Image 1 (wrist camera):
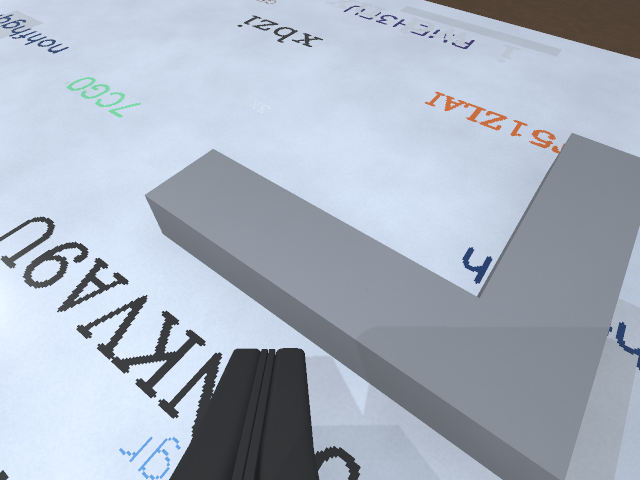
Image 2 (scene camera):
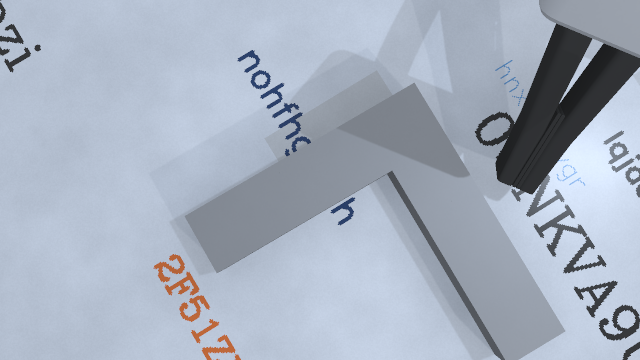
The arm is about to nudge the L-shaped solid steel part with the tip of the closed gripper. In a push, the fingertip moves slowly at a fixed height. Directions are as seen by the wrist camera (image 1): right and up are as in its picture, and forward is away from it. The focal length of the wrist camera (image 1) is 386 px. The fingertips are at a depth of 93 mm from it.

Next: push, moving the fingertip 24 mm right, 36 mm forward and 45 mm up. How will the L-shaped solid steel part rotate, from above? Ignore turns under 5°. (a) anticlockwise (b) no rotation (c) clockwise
c

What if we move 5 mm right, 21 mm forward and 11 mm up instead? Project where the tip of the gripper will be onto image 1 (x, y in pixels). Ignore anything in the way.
[295, 321]

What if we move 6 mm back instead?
[265, 393]

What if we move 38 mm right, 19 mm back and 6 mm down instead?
[452, 450]
